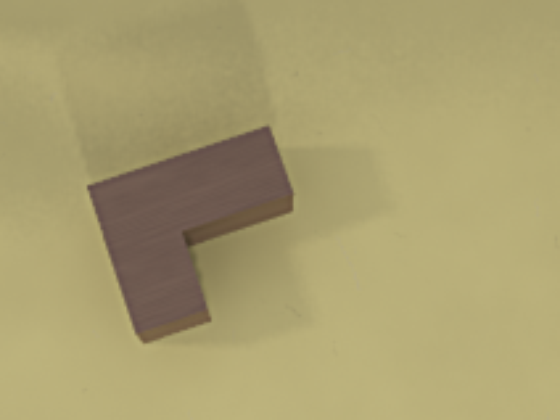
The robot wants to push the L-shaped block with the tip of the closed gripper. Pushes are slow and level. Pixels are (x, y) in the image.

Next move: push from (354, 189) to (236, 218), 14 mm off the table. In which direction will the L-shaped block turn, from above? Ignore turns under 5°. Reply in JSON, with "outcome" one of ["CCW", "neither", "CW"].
{"outcome": "neither"}
